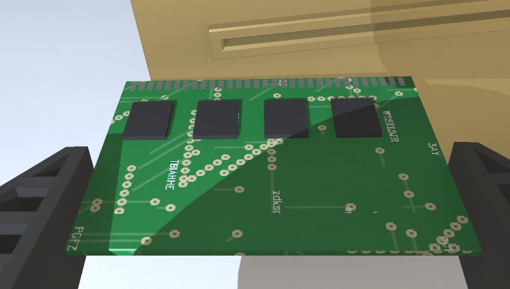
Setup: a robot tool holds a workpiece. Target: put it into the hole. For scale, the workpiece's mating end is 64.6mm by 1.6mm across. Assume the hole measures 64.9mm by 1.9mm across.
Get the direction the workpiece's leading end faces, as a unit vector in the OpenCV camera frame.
[0.04, -0.62, 0.78]

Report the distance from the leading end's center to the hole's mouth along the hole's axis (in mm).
3 mm

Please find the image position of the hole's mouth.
[371, 29]

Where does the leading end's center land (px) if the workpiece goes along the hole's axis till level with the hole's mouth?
[265, 72]

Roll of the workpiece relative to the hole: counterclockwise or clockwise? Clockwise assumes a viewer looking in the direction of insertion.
Clockwise

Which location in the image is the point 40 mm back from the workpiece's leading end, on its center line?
[268, 209]

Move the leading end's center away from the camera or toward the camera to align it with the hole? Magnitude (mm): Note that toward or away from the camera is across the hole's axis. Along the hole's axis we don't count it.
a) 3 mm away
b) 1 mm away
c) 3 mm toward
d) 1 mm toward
c

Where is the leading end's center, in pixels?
[266, 81]

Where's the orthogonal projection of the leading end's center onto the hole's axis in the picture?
[374, 38]

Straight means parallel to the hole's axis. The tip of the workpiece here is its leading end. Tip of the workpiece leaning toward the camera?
No
